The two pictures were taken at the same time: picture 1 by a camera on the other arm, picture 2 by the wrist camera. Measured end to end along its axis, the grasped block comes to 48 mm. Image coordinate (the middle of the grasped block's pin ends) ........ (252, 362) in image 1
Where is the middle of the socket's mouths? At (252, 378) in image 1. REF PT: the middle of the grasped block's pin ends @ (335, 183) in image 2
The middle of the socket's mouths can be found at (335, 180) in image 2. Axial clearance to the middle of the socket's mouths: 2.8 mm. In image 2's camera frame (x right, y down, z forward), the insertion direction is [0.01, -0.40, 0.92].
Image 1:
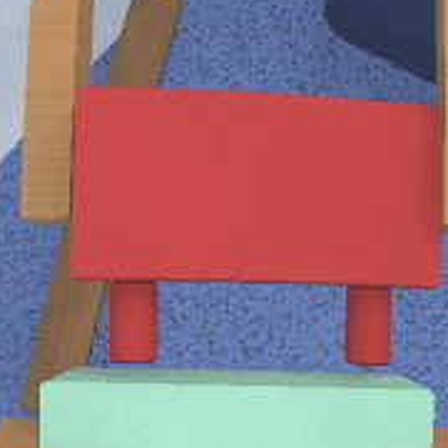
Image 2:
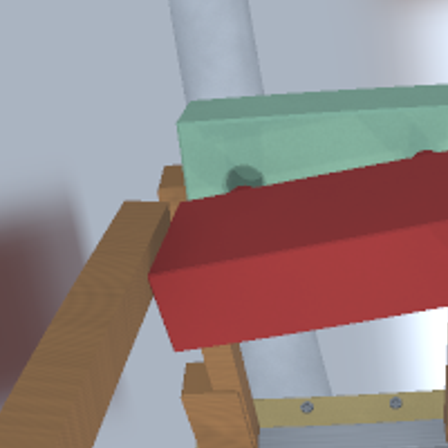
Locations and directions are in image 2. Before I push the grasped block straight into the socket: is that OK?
No. Turn the grasped block 8° clockwise, as seen from its rear end. Then guide it straight in.

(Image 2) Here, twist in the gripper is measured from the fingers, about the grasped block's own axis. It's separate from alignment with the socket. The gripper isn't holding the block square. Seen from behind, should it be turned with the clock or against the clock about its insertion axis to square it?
It should be turned with the clock.

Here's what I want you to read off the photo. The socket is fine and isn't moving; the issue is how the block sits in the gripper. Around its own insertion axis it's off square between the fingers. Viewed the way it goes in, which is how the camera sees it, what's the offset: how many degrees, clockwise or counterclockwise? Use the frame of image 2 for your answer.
14 degrees counterclockwise
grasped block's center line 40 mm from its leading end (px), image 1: (257, 145)
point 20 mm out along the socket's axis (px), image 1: (254, 268)
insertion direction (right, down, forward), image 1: [-0.02, 0.99, 0.15]
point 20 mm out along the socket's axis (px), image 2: (334, 215)
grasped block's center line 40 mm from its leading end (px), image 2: (332, 265)
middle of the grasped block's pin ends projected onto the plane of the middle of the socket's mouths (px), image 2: (335, 179)
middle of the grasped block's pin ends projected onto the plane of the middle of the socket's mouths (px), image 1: (252, 378)

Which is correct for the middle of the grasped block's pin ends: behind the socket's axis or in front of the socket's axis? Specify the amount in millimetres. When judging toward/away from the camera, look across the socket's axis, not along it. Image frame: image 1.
behind, 0.2 mm

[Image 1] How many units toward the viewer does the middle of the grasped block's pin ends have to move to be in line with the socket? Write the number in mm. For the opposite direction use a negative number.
0.2
